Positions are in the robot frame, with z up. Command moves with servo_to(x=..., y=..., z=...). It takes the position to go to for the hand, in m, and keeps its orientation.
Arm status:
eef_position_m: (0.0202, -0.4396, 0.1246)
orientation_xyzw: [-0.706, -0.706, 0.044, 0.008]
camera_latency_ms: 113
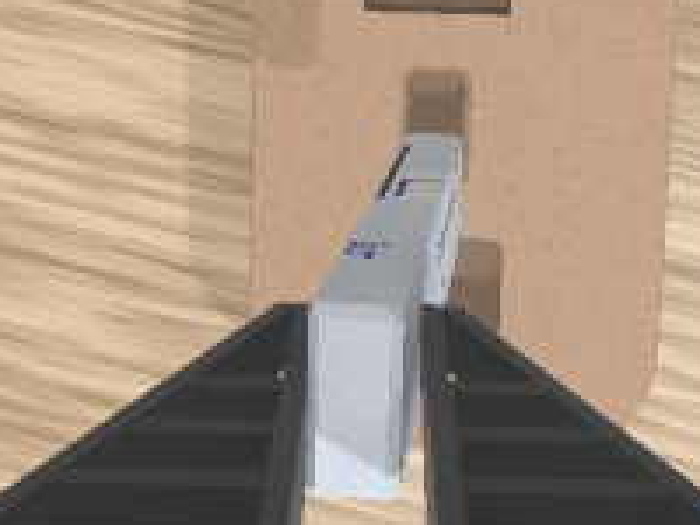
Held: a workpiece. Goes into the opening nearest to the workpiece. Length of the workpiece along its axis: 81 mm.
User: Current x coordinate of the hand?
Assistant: 0.0202 m
